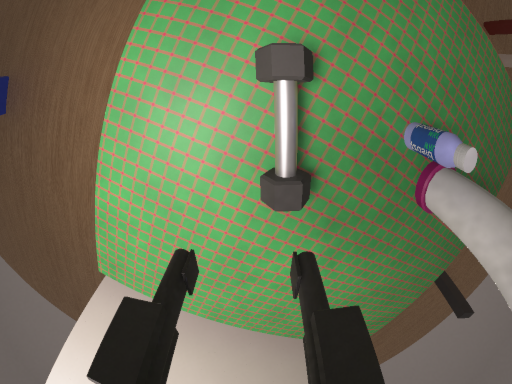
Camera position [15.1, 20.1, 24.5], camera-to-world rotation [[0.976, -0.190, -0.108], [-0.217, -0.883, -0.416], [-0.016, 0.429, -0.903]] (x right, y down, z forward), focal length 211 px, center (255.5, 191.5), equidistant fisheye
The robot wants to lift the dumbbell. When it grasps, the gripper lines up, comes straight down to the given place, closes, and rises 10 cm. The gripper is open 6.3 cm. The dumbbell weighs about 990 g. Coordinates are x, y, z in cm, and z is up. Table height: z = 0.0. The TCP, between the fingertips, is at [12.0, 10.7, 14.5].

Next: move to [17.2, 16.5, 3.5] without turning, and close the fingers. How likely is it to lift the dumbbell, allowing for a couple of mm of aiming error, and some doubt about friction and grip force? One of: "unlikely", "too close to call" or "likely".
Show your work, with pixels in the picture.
Open fingertips: [256, 129] and [318, 131]
Their height above the table: 3.5 cm
Way in: clear.
The fingers overlap it by 0.2 cm from their tips.
They meet a corner or a slope.
That's too steep for friction to hold.
Answer: unlikely

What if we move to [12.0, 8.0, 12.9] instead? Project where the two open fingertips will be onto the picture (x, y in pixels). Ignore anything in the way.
[213, 269] and [292, 270]

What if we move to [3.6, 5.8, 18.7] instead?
[124, 336] and [192, 352]

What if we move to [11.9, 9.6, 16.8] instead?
[194, 296] and [296, 299]

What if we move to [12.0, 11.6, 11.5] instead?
[201, 224] and [284, 225]
